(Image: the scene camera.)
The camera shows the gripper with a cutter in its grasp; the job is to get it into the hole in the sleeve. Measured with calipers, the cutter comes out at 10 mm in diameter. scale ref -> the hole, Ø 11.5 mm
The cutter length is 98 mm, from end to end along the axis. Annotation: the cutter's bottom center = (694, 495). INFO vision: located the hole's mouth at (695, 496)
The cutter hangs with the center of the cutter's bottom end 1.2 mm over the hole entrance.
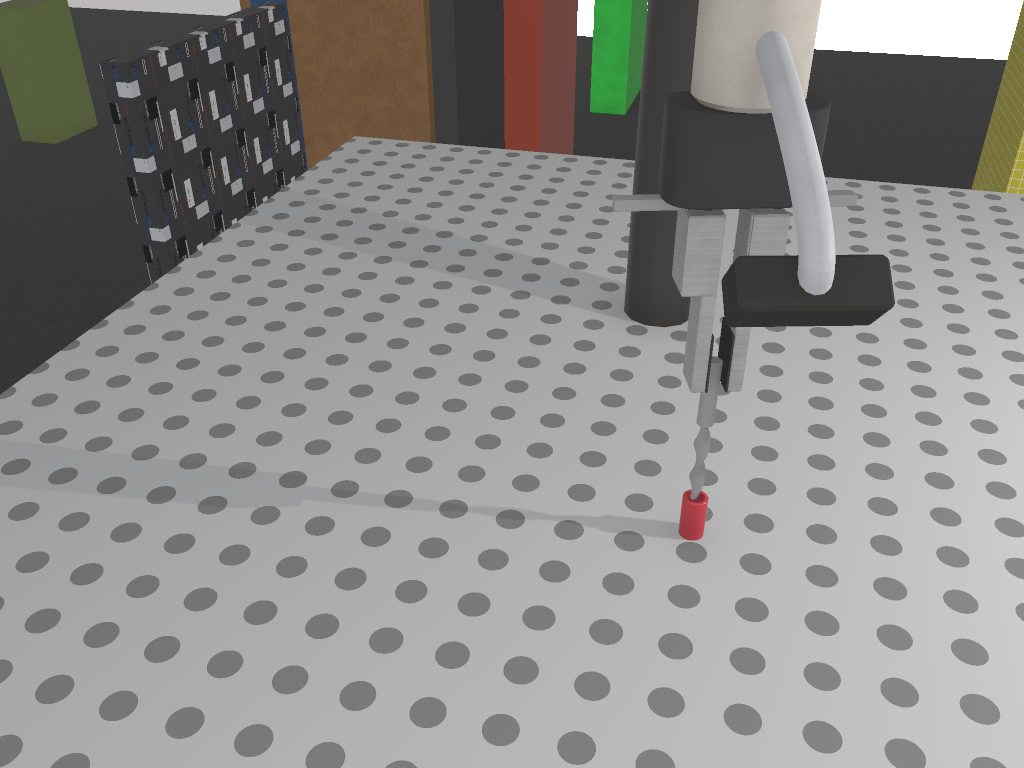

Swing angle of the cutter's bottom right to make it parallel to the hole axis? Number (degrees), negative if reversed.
0
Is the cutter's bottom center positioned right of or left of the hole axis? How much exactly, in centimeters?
left, 0.06 cm
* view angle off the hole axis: 51°
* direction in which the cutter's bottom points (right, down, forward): [0.00, 0.84, 0.55]
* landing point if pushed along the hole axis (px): (694, 496)
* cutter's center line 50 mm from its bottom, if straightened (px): (703, 428)
